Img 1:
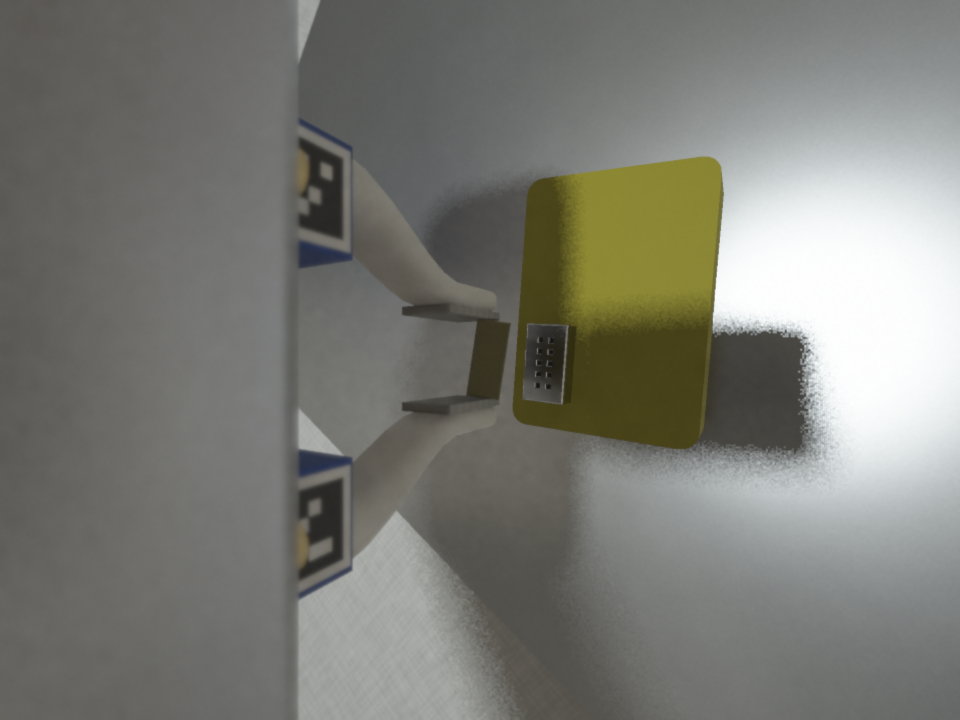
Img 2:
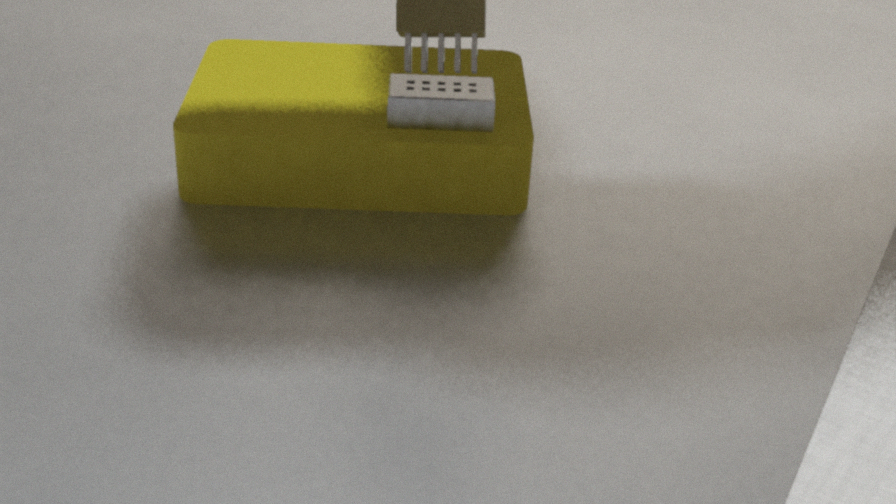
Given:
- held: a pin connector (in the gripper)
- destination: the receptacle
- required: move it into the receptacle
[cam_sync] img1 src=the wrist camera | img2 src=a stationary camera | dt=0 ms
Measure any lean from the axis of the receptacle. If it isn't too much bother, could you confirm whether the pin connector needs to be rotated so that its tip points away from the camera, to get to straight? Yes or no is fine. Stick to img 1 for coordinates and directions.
No
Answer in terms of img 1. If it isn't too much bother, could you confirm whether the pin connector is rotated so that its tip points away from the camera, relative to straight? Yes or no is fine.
Yes
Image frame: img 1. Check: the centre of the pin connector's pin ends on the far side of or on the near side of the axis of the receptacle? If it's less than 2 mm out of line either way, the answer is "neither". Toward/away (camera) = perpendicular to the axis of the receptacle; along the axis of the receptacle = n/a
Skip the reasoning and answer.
far side
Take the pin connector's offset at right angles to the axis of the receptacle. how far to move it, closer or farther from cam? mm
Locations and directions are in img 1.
closer, 14 mm
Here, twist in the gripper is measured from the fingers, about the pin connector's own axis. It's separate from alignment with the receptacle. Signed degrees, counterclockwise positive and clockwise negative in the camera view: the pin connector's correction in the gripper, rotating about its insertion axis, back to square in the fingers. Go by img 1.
8.5°
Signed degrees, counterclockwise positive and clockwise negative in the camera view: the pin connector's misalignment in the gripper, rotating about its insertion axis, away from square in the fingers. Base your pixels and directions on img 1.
-8.5°
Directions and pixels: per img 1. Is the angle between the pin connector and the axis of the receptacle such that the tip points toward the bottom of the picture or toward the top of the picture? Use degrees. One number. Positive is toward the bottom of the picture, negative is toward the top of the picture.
-1.1
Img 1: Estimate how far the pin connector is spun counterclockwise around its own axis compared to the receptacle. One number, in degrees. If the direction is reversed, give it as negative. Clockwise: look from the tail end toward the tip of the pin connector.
-4.4
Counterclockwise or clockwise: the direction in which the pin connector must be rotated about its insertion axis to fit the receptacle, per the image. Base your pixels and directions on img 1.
counterclockwise
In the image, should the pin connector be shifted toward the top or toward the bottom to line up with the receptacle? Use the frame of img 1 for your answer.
Toward the bottom
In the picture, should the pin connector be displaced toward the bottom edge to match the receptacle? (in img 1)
Yes
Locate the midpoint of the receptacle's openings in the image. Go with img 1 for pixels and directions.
(544, 363)
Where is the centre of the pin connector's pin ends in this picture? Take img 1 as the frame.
(488, 357)
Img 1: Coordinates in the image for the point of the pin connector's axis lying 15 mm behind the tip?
(488, 358)
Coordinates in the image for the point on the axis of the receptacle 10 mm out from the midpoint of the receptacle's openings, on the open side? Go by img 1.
(530, 363)
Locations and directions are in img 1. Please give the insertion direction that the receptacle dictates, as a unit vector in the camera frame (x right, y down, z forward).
[0.50, 0.00, 0.86]
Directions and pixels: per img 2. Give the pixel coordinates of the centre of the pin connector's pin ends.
(440, 71)
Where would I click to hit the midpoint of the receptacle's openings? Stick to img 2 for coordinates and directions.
(441, 86)
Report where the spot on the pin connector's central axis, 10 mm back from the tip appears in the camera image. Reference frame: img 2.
(441, 24)
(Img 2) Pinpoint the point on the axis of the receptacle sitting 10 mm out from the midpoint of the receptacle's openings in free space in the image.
(443, 44)
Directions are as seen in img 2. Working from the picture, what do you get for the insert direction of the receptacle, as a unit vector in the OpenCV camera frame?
[-0.05, 0.85, 0.52]
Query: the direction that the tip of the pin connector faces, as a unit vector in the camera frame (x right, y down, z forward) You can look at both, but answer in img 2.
[-0.01, 1.00, 0.04]
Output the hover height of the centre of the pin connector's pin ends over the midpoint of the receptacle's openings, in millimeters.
9
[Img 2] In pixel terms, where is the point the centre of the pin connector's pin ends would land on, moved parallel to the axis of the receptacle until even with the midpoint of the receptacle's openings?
(439, 112)
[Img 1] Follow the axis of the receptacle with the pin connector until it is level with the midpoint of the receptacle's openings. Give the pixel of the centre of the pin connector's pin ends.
(502, 357)
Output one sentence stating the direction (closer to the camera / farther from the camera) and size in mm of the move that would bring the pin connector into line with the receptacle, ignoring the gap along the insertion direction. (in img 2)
Move it 14 mm farther from the camera.
